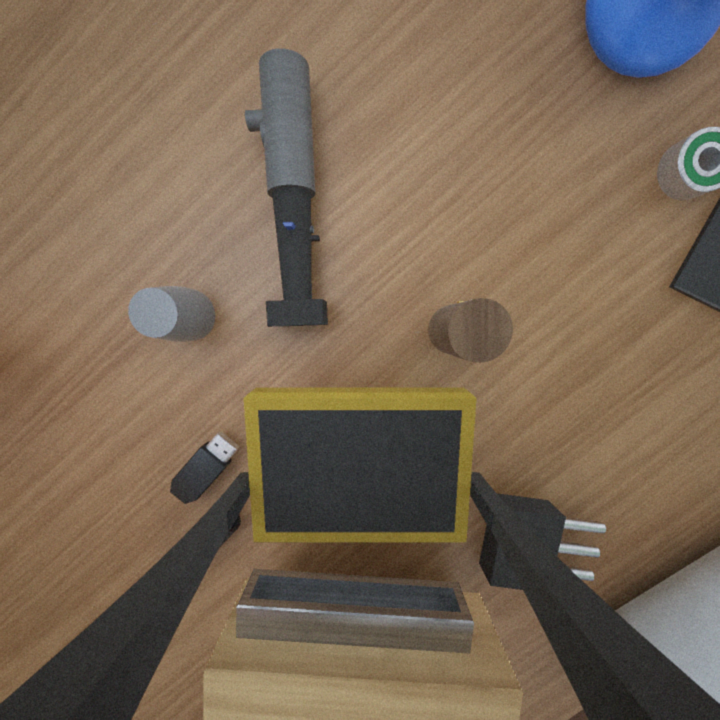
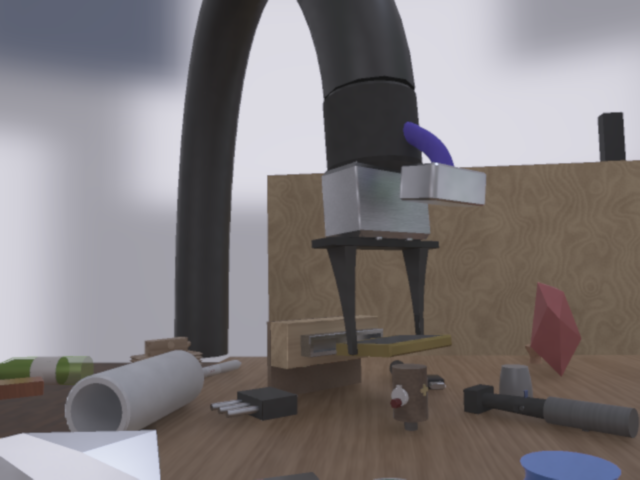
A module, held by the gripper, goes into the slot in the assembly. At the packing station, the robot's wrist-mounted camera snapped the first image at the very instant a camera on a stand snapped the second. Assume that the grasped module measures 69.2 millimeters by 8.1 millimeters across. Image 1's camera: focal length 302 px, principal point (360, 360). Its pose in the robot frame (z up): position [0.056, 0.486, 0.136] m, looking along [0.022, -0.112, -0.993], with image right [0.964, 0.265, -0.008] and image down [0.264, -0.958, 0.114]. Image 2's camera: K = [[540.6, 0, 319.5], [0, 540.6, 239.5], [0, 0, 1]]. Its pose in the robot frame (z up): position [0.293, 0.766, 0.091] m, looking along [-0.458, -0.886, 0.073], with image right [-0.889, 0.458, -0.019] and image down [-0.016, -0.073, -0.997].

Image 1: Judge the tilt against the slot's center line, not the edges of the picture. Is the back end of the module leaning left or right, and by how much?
Left, 4°
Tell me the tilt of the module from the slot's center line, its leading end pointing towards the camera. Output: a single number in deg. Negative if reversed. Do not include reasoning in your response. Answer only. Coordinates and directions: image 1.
-4
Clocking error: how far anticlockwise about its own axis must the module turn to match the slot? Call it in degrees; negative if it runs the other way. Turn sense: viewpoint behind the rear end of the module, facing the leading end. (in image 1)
-1
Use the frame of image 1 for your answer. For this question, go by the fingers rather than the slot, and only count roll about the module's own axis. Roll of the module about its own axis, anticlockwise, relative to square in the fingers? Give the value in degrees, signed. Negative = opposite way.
0
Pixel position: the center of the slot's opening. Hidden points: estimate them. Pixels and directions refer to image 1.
(355, 592)
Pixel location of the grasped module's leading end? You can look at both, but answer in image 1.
(360, 536)
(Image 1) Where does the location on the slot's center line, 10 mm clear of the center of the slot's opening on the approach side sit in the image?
(357, 566)
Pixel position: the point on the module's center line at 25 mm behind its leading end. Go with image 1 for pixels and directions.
(360, 468)
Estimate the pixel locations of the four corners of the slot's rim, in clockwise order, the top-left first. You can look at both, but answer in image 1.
(259, 575), (453, 588), (461, 612), (249, 598)
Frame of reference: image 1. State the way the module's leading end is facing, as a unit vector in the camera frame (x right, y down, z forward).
[0.00, 0.98, 0.18]
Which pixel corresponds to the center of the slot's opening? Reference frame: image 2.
(348, 342)
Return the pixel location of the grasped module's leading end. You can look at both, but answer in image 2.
(367, 344)
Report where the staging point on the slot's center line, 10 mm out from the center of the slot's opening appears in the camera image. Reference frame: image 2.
(357, 343)
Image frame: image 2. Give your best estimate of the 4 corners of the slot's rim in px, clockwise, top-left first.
(313, 340), (380, 332), (381, 344), (313, 352)
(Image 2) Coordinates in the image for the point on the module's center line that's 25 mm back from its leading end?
(393, 344)
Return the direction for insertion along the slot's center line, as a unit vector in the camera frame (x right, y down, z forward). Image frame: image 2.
[-0.63, 0.07, 0.78]
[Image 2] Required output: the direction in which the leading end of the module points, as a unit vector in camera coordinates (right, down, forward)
[-0.67, 0.13, 0.73]
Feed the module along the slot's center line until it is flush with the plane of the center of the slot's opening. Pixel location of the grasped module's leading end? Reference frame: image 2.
(348, 342)
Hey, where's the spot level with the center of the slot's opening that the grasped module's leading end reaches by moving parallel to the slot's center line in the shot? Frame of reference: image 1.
(355, 593)
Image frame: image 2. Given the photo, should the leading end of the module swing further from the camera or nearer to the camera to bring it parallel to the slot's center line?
further
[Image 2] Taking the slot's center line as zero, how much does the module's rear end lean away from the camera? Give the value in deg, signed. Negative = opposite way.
3
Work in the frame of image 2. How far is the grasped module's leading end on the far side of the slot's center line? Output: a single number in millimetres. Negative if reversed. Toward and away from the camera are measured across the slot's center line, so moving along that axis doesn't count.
-0.1
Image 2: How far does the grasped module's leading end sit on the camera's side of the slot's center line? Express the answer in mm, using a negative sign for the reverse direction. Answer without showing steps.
0.1
